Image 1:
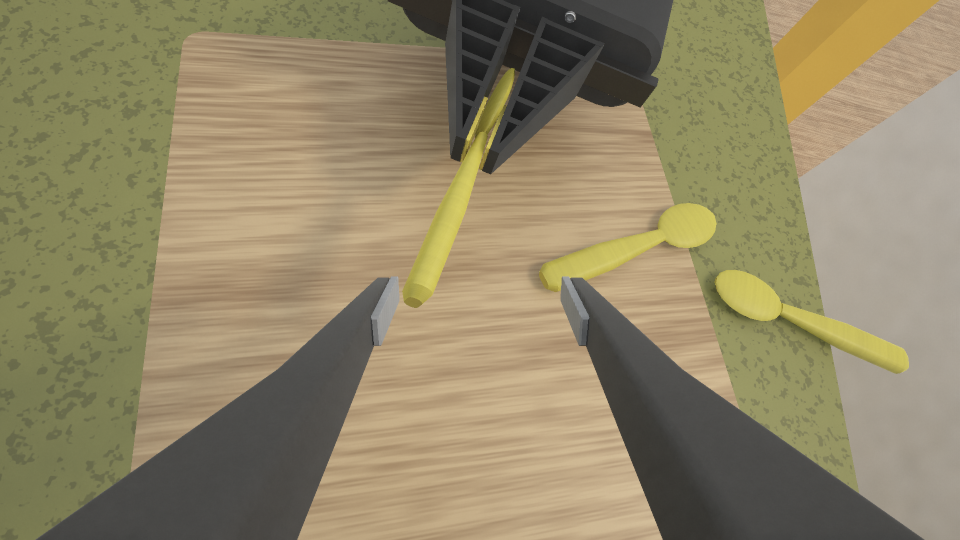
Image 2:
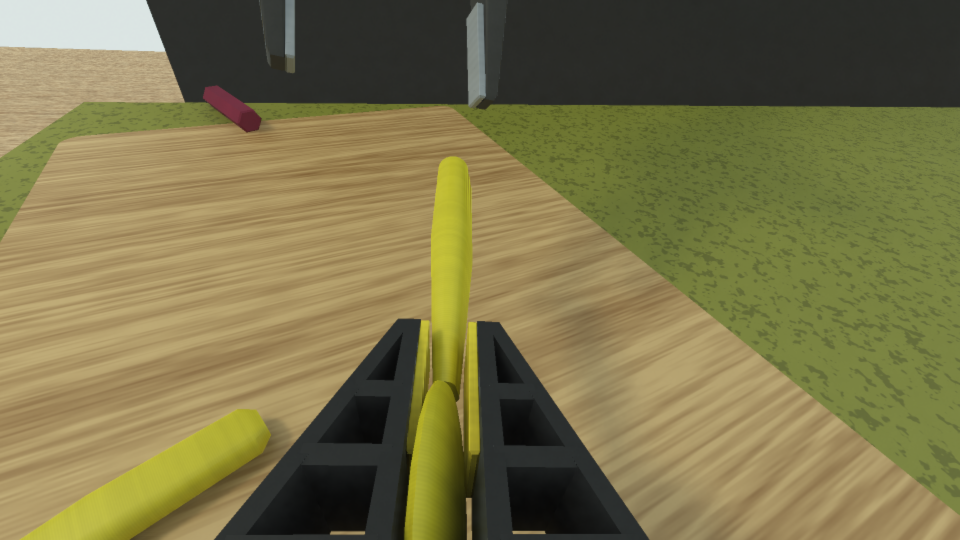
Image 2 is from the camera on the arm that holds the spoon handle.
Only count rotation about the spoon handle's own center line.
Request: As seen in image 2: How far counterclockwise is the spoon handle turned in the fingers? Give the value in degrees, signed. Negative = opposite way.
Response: 13

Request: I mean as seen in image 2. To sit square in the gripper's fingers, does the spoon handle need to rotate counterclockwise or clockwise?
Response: Clockwise

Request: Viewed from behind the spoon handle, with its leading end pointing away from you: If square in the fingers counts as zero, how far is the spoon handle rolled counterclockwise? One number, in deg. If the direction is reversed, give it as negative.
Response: 13

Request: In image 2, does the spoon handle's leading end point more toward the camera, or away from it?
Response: Away

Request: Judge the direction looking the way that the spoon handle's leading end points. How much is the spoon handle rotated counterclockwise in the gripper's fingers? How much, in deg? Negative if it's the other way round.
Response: 13
